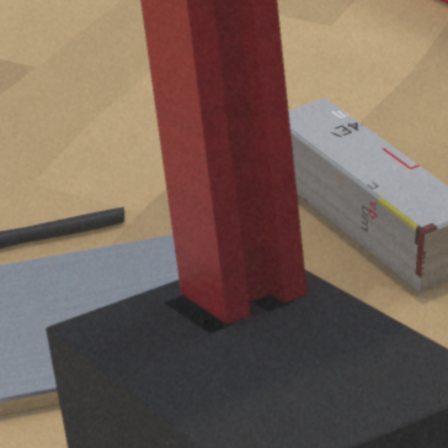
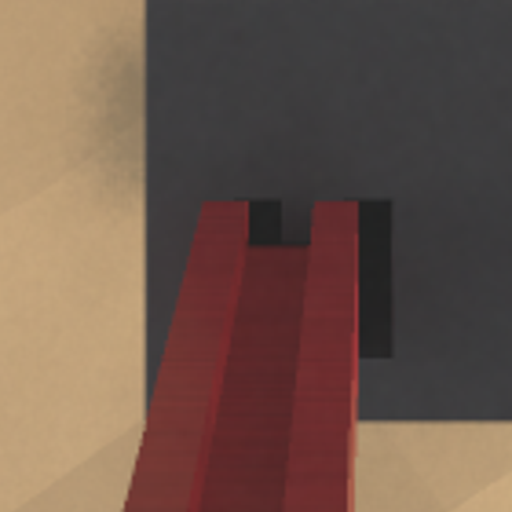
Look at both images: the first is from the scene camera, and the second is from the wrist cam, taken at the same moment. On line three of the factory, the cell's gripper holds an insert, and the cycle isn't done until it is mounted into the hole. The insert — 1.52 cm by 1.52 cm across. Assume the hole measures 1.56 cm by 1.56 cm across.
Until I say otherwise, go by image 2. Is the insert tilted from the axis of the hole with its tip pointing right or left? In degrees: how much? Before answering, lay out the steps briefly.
Tip at x=281, y=278
30 mm back along its center line: x=264, y=402
If it were straight, that would be at x=266, y=406
The difference has a component of 1.8 px left
At about 11.82 px/mm, that's 1.8 / 11.82 = 0.2 mm
Its rear end leans asin(0.2 / 30) = 0° that way
Answer: 0 degrees
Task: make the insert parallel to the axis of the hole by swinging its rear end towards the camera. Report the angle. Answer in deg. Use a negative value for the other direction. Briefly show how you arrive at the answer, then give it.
If it were straight, the insert would be seen about 20° from end-on
It's seen about 19° from end-on
Its rear end leans 20 - 19 = 1° towards the camera, so its tip points away from the camera
Answer: -1
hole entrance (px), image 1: x=227, y=302
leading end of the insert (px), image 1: x=243, y=295
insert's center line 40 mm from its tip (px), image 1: x=215, y=63
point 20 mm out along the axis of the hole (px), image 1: x=212, y=189
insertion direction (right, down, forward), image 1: [0.15, 0.89, 0.43]
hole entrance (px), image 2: x=313, y=278
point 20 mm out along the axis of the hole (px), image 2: x=306, y=359
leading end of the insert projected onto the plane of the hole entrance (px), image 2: x=281, y=277
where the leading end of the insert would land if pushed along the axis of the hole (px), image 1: x=243, y=296
